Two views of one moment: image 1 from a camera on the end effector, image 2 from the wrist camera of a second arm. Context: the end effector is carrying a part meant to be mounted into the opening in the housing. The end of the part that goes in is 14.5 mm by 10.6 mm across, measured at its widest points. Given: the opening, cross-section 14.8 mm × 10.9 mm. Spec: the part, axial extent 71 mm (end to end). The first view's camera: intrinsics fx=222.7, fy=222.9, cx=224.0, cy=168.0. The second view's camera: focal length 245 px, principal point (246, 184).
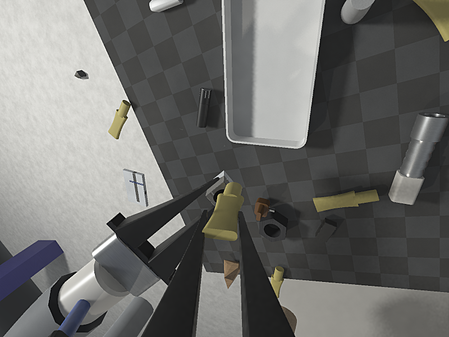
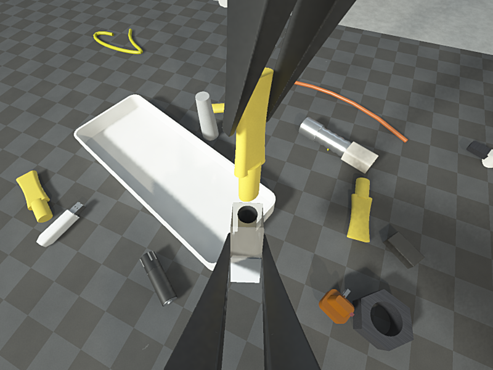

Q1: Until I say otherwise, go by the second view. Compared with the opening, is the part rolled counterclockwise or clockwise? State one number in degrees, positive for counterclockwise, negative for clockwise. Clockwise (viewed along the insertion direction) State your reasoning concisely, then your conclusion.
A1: Across its tip, its midline runs from (243, 190) to (255, 198)
Matched to the opening, that would run from (240, 194) to (257, 194)
So it's rolled about 42° clockwise
So: -42
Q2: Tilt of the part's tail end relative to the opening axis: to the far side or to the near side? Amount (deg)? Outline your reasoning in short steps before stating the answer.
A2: If it were straight, the part would be seen about 54° from end-on
It's seen about 42° from end-on
Its tail end leans 54 - 42 = 12° to the near side, so its tip points to the far side
So: Near side, 12°
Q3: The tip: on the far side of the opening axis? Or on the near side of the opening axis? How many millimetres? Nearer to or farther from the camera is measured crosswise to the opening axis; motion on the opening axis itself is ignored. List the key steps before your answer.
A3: The second view: tip at (248, 194), opening at (247, 214)
The first view: tip at (234, 187), opening at (220, 196)
Let g be the gap along the axis, d the offset away from the second view's camera, and s the offset to the right in the second view
s ≈ 0.3 mm
In the second view it looks 11.9 mm out along the axis: 0.76 g + 0.65 d = 11.9
In the first view it looks -8.5 mm out along the axis: 0.32 g - 0.63 d + 0.71 s = -8.5
Solving: g = 2.7 mm, d = 15.2 mm
So: Far side, 15.2 mm
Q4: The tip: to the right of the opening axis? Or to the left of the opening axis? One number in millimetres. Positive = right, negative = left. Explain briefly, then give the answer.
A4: Tip at (248, 194), opening at (247, 214)
Gap along the axis ≈ 2.6 mm
Pushed straight in, it lands at (248, 197)
Its miss has a component of 0.6 px right
Scale that way ≈ 1.7 px/mm
Offset = 0.6 / 1.7 = 0.4 mm
So: +0.4
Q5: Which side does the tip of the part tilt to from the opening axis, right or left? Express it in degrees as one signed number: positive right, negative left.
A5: 0
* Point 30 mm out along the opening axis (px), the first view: (220, 208)
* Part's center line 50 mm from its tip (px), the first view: (225, 216)
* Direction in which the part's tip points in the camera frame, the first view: [0.16, -0.32, 0.93]
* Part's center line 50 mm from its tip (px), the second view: (251, 122)
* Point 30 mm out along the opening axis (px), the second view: (249, 167)
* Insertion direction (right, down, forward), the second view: [-0.03, 0.83, 0.56]
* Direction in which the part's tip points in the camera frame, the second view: [-0.02, 0.70, 0.72]
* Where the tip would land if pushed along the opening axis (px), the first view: (234, 186)
